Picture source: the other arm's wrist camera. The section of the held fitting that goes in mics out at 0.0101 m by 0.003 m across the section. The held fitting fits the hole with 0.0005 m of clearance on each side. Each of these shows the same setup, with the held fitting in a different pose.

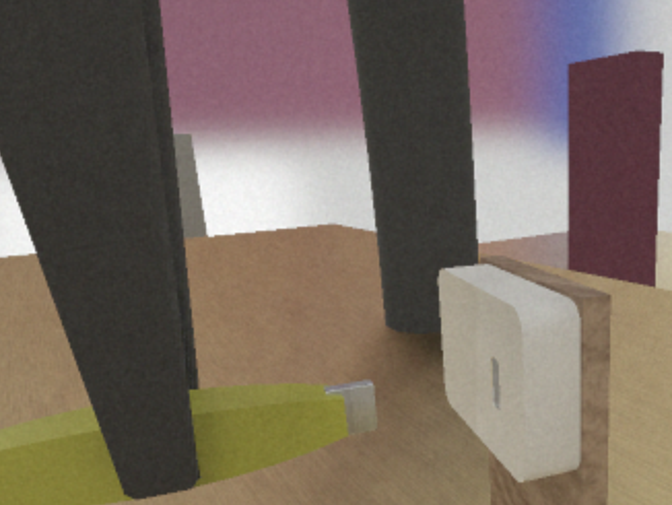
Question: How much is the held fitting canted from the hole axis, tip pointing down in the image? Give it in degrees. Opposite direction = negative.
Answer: 0

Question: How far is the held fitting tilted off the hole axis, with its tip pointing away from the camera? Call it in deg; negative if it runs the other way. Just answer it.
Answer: 0

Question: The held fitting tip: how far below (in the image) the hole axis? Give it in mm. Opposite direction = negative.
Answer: 0.0

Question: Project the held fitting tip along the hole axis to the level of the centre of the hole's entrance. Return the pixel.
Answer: (495, 383)

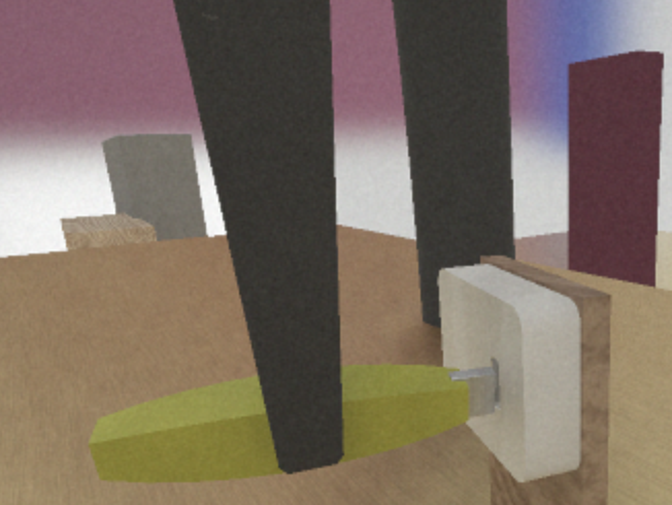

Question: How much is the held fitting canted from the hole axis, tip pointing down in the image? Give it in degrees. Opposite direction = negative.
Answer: 2

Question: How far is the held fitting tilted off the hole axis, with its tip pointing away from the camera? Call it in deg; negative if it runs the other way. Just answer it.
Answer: -3

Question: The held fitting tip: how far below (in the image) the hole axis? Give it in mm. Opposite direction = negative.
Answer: 1.3

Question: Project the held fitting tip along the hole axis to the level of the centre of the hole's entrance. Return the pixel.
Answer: (503, 388)

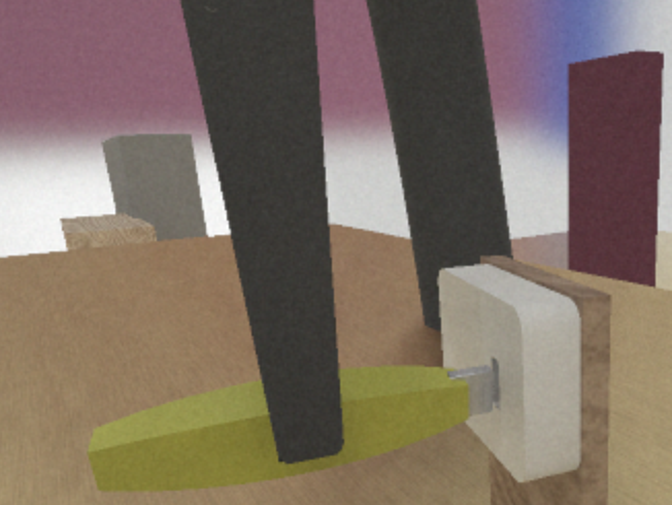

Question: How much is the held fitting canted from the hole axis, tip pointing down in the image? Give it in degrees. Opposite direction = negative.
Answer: 0

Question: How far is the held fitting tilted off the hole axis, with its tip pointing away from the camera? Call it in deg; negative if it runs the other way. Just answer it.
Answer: 0

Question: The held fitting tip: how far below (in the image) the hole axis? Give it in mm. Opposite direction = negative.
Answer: 0.9

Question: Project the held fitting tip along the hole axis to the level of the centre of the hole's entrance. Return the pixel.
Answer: (500, 386)

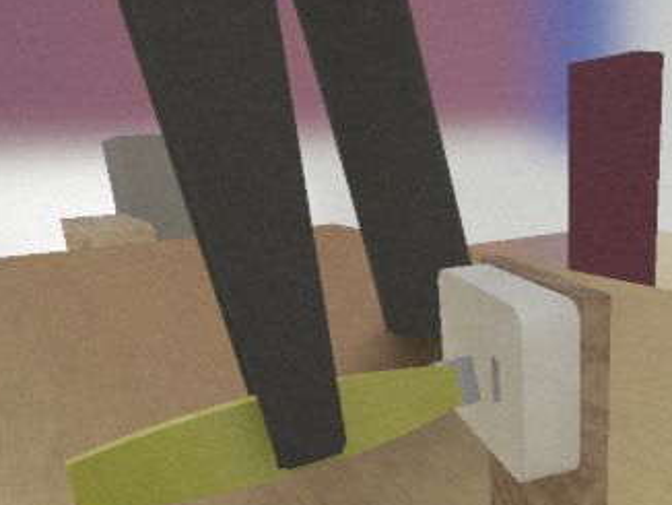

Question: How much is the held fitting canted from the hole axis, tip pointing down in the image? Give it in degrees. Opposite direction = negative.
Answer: -5

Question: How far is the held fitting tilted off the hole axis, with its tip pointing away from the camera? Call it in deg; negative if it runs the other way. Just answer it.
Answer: 15

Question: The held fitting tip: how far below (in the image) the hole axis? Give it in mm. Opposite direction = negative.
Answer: -2.0

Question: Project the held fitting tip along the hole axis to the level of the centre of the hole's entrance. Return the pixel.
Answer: (494, 374)

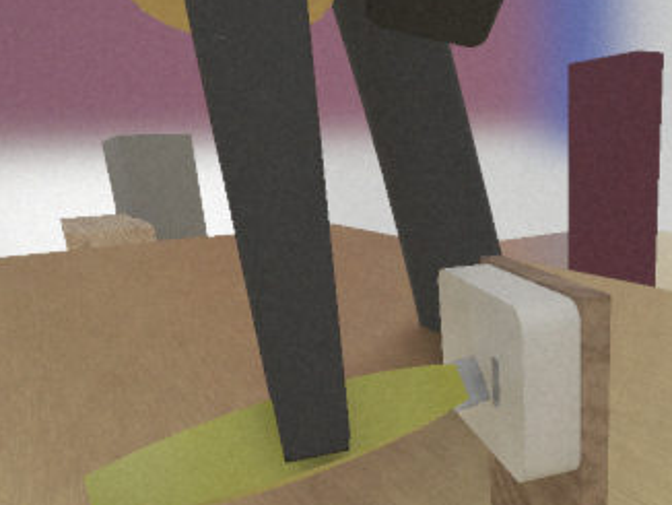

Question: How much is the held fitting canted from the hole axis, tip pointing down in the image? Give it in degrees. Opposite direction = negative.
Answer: -7

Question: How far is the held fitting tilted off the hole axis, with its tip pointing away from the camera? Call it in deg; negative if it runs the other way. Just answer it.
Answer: 10

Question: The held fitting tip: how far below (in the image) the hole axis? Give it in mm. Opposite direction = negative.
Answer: -1.6

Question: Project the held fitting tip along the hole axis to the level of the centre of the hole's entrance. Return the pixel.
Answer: (493, 376)
